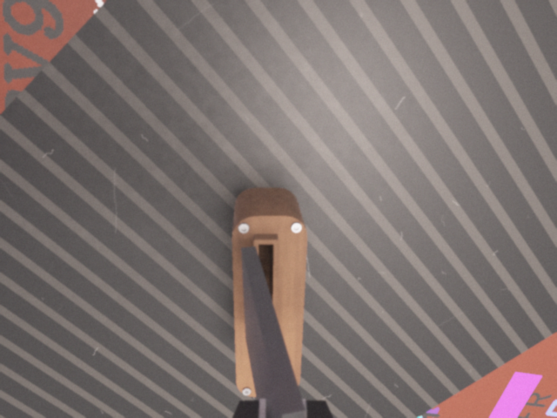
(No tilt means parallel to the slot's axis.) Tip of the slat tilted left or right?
Left
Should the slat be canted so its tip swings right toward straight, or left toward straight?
Right
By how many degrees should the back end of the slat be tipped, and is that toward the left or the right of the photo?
8°, toward the left.
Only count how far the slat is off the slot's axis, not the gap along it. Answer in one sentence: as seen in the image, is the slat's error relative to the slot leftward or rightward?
Its error is leftward.
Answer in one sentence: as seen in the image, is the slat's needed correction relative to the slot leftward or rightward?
Its needed correction is rightward.
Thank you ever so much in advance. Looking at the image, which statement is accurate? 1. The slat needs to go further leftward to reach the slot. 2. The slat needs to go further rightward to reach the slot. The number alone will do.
2
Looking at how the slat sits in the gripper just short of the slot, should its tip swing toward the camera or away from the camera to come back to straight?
Its tip should swing 2° away from the camera.
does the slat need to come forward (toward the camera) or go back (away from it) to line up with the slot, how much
back, 2.3 mm
